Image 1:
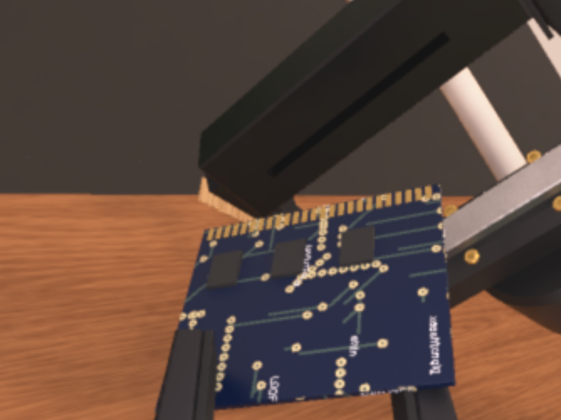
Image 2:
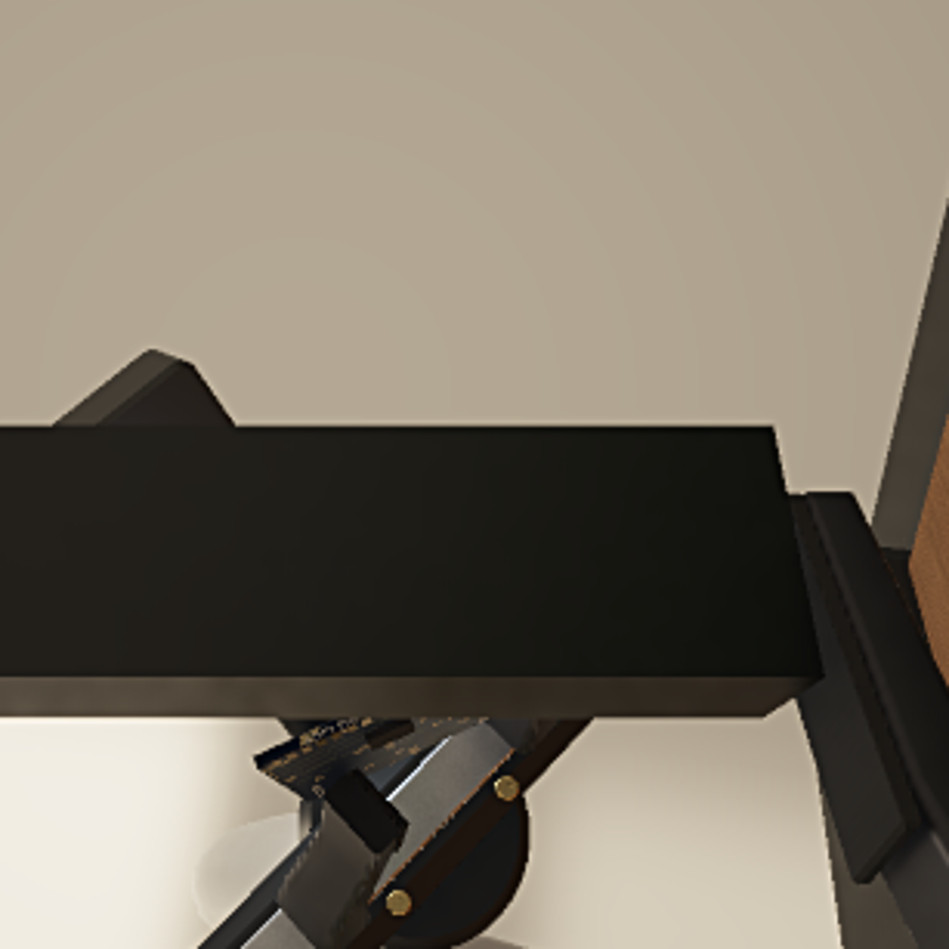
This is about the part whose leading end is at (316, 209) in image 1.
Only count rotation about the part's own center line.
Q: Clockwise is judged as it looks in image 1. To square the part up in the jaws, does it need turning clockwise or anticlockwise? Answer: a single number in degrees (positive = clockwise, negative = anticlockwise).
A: +20.9
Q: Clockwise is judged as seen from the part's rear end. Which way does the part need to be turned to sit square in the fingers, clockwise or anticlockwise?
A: clockwise
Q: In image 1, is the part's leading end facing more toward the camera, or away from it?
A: away
